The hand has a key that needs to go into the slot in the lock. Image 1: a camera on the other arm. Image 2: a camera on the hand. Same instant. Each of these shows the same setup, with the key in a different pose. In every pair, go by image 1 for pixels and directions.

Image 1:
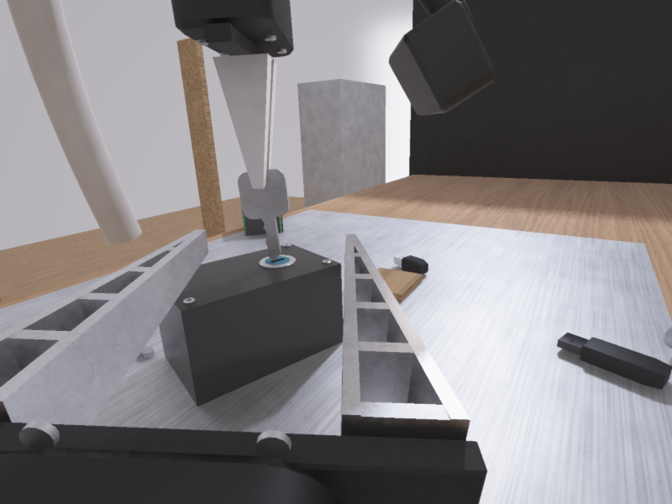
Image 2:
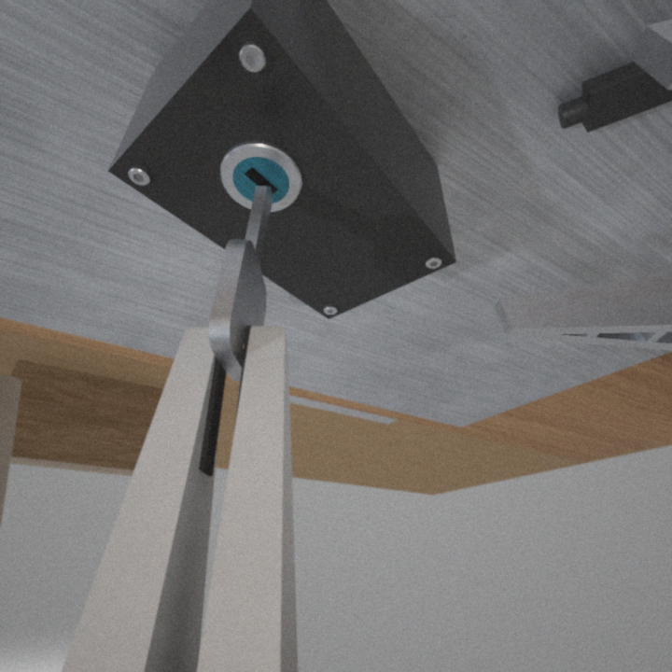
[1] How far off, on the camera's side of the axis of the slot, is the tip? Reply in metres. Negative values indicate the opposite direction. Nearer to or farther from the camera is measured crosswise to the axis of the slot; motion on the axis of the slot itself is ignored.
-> +0.0008
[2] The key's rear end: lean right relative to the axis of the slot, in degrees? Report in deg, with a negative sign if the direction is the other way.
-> -3.8
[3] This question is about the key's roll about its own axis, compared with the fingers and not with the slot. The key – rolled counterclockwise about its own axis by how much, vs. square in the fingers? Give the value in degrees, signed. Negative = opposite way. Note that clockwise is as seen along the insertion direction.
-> +0.2
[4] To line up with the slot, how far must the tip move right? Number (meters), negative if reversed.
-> +0.0017
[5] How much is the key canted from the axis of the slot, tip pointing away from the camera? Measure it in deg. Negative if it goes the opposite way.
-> -4.2
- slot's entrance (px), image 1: (277, 260)
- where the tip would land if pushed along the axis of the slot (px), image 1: (274, 261)

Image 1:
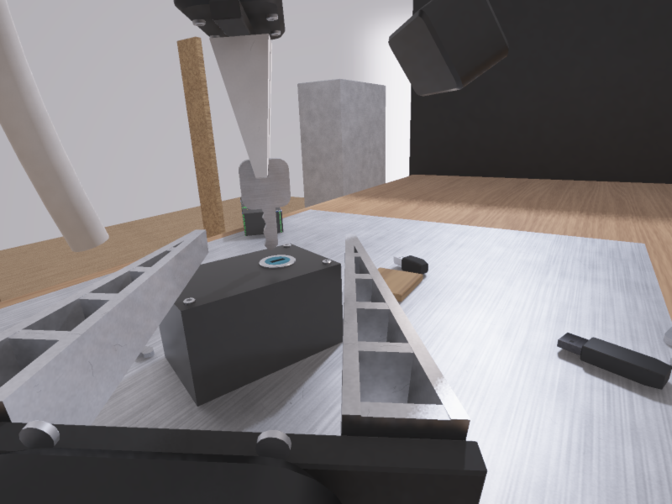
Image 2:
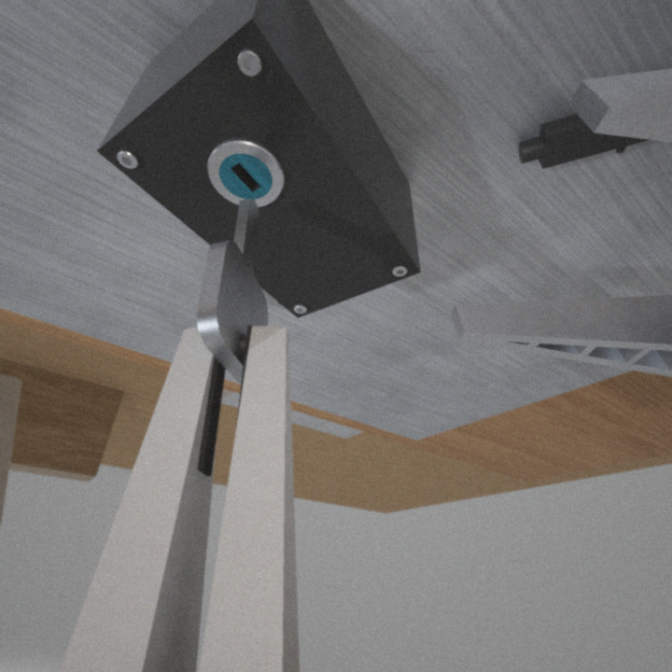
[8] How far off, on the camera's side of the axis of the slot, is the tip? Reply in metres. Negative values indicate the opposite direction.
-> +0.0017
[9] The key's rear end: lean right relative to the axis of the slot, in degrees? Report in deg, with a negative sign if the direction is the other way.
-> +0.2
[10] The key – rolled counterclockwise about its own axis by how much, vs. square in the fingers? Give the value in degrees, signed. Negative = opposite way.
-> +11.1
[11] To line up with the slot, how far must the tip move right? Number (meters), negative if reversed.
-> +0.0031
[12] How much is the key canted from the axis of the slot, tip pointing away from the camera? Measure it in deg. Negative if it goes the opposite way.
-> +3.4
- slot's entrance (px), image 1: (277, 260)
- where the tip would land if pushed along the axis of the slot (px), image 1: (271, 262)

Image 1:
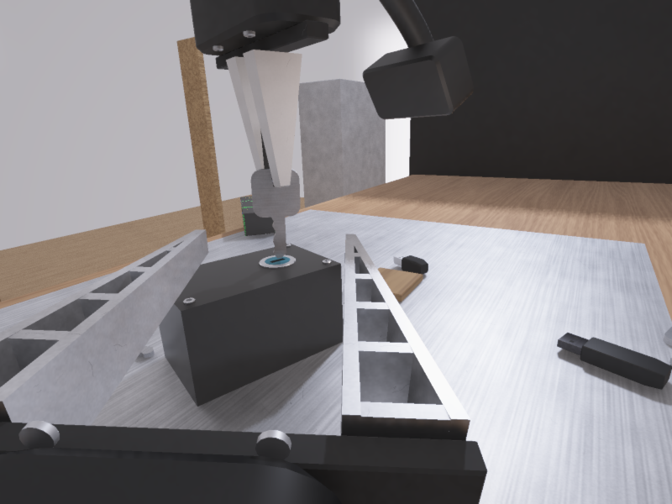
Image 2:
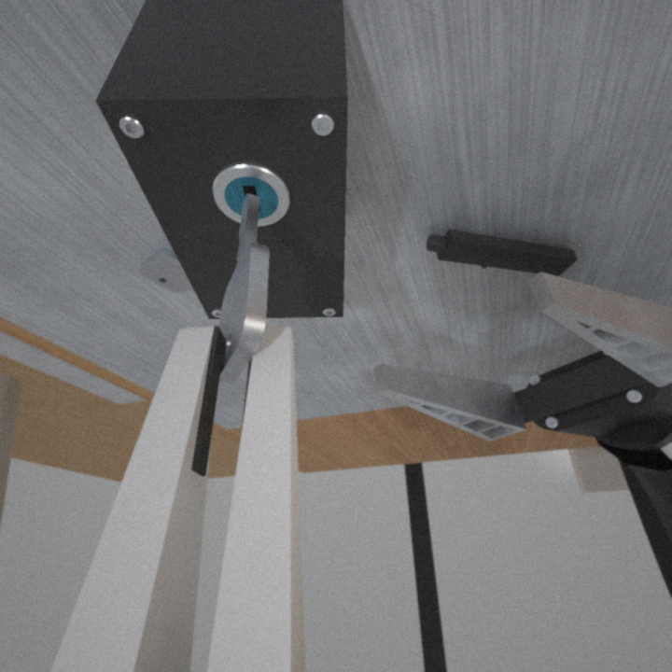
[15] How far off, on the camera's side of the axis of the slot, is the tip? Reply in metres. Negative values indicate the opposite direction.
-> -0.0007
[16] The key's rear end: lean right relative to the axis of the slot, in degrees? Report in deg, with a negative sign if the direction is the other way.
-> +1.6
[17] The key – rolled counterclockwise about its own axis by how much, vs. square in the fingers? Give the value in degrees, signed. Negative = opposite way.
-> -27.6
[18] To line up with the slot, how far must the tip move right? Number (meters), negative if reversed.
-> -0.0012
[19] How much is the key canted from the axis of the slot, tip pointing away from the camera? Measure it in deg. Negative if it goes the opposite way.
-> +1.5
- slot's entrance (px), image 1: (277, 260)
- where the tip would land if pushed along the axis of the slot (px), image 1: (279, 259)

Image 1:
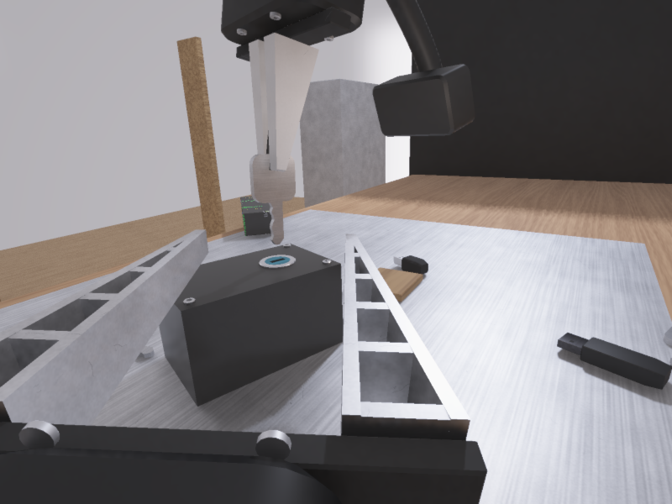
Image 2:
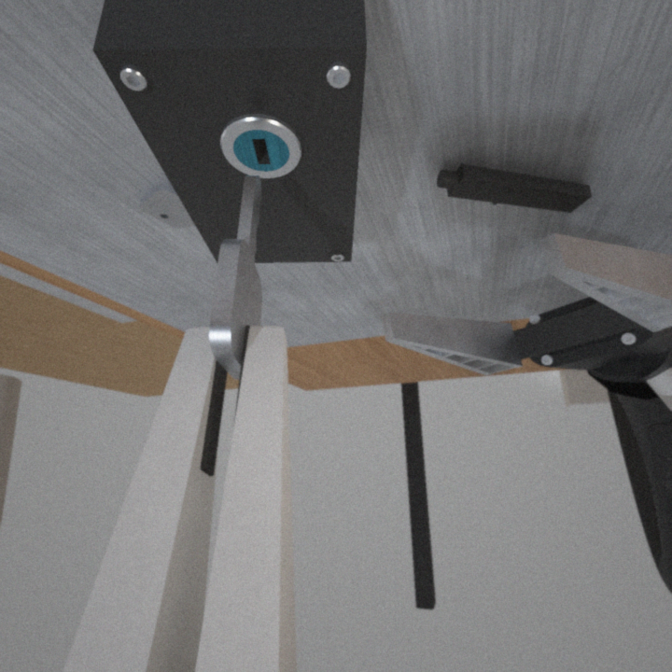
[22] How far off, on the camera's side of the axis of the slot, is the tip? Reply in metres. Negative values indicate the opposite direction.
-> -0.0014
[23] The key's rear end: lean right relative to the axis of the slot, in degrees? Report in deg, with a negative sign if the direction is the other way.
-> +2.0
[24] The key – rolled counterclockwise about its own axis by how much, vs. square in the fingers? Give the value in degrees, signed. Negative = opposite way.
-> 0.0
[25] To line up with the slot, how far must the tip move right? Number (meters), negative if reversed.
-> -0.0003
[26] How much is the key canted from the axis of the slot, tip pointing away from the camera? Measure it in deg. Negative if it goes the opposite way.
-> -2.8
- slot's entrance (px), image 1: (277, 260)
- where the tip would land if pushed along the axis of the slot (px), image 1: (277, 259)

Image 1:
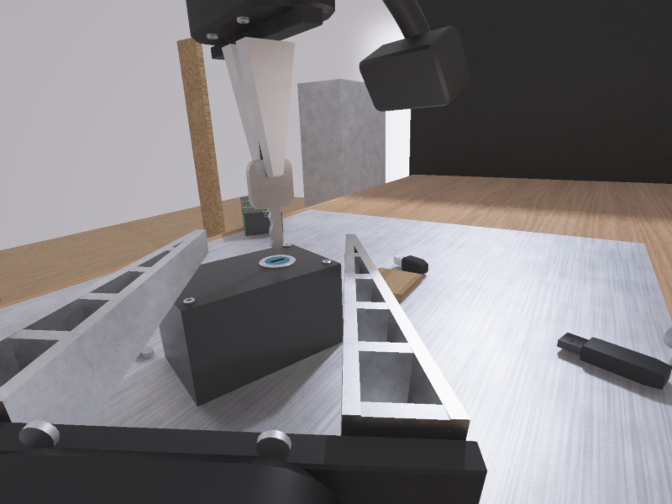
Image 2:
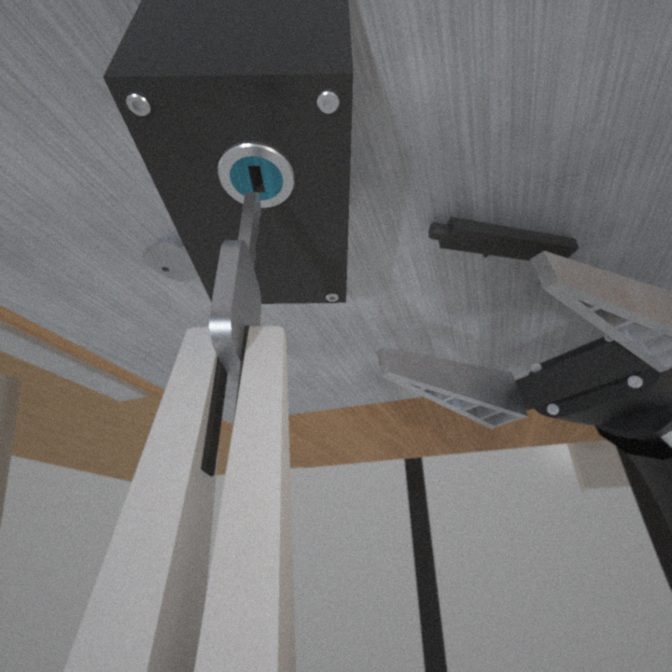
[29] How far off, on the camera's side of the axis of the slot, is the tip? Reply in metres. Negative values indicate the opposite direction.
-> 0.0000
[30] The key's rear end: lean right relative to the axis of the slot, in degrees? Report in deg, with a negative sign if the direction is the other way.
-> 0.0
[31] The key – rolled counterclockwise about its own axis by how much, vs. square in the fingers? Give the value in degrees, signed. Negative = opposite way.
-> 0.0
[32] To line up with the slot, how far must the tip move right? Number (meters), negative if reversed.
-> 0.0000
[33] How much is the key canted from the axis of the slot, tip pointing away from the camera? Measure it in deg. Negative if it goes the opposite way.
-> 0.0
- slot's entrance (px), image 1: (277, 260)
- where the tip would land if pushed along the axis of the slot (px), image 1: (277, 260)
